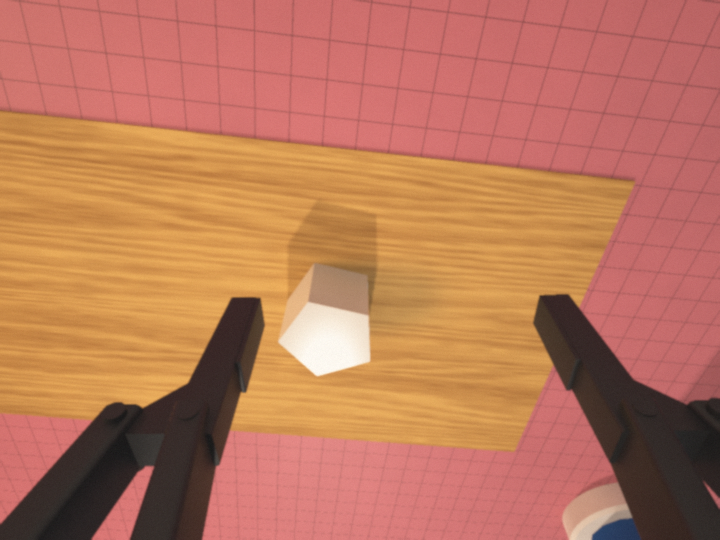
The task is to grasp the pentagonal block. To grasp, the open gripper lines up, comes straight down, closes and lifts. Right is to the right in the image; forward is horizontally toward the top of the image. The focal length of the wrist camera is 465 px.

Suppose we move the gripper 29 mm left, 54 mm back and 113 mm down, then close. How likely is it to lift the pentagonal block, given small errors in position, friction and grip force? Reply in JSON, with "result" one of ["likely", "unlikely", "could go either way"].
{"result": "unlikely"}

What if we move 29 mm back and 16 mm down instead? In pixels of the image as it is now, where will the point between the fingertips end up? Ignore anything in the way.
(392, 349)

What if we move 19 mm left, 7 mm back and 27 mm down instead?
(339, 280)

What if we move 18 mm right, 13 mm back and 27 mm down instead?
(443, 293)

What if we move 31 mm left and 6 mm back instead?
(293, 325)
